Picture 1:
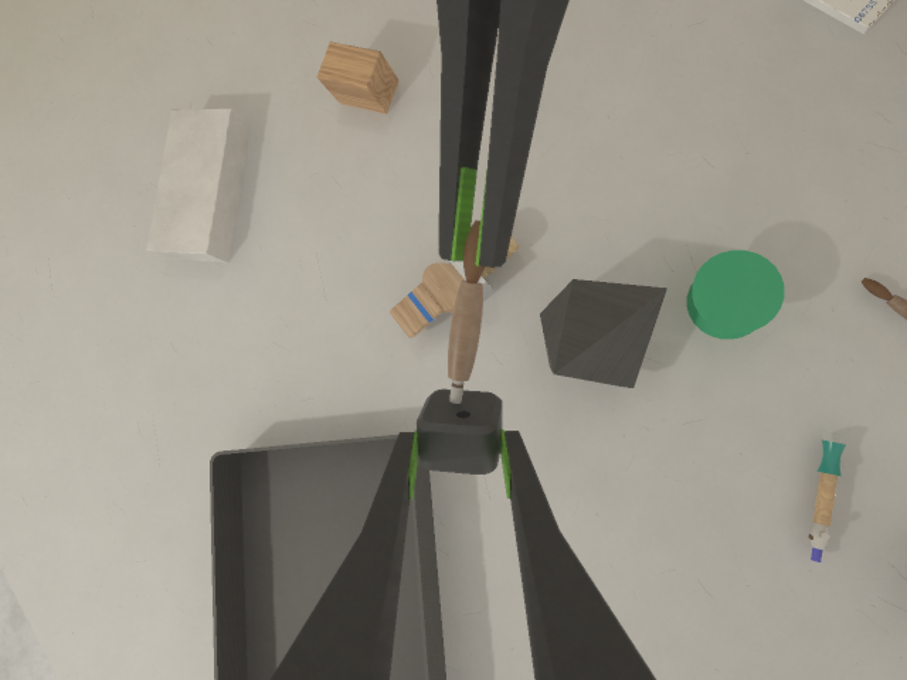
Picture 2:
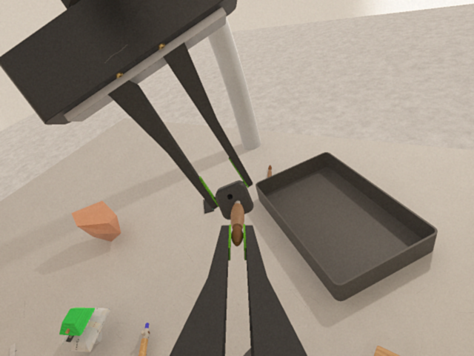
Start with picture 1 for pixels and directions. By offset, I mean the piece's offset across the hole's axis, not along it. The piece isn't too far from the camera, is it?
Yes, it is.

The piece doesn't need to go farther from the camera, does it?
No, it doesn't.

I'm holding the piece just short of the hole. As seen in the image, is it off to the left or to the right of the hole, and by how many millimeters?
To the left, 2.4 mm

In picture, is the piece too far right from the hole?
No

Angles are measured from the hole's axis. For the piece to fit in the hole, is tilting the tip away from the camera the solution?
Yes

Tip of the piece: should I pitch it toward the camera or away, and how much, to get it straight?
Away, 12°

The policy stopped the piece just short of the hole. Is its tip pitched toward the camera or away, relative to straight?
Its tip is pitched toward the camera.

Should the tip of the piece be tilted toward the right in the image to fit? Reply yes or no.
yes

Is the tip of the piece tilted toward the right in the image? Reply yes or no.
no
